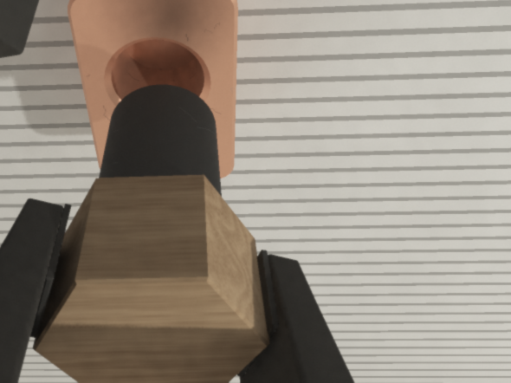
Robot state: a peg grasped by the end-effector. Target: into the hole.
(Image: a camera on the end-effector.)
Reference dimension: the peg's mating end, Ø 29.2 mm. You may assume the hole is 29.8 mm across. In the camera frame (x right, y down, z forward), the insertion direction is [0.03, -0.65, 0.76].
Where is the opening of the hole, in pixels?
x=157, y=83
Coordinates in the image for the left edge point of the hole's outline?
x=110, y=78
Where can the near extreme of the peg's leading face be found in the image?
x=167, y=84
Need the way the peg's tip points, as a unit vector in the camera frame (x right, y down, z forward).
[0.01, -0.58, 0.82]
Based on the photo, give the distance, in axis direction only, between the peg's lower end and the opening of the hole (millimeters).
27.0
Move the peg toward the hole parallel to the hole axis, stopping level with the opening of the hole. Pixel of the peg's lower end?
x=167, y=73
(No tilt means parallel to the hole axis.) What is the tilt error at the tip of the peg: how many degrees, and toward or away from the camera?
5° away from the camera
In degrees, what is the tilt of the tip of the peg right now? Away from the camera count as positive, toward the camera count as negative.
+5°
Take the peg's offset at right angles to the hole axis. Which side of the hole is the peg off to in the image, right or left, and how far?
Right, 2.9 mm
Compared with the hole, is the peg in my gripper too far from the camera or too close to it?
It's too close to the camera.
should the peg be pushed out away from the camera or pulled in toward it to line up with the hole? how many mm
pushed out away from the camera, 4.3 mm
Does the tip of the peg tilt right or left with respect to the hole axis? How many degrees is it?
1° left
